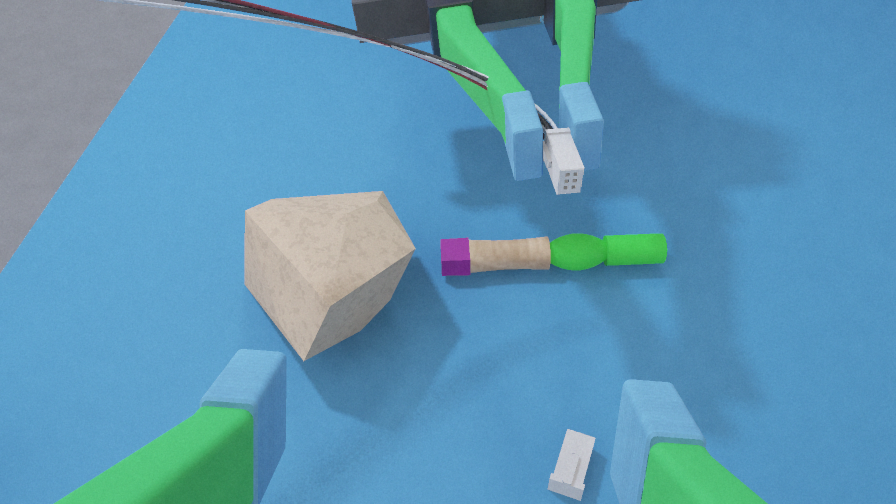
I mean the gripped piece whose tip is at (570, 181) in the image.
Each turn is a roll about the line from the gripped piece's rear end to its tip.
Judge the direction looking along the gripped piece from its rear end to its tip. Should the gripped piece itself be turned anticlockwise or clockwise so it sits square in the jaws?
Clockwise
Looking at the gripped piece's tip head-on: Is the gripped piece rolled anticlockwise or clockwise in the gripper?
Clockwise
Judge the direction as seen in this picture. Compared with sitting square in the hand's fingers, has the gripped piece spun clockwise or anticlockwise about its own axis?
Clockwise
